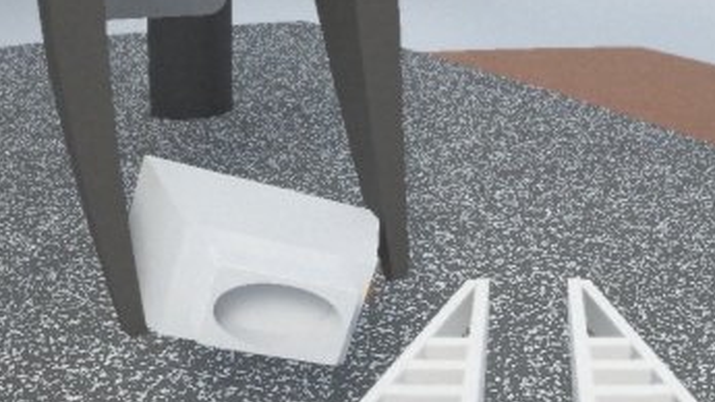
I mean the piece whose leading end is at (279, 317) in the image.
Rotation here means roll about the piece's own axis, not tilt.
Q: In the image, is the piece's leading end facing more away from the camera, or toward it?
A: Toward
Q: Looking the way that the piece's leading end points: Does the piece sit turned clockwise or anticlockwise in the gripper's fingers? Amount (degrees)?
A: 19° anticlockwise
